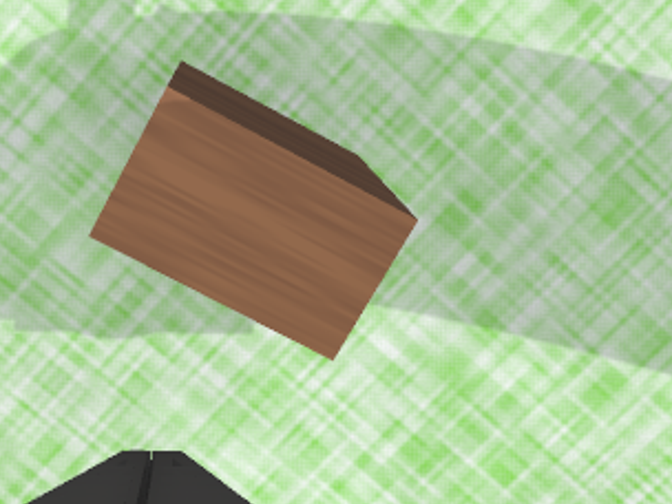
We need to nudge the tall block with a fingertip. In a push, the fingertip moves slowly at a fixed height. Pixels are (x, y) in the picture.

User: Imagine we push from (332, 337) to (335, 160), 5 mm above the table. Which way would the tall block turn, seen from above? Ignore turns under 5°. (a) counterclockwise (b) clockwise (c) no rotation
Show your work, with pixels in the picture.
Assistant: In the picture, it goes mostly up.
The center of mass is at (246, 188). Projected to the push's height, it's at (242, 164).
The push's line passes right of the center of mass.
Pushing up, right of the center of mass, turns it counterclockwise.
Answer: a
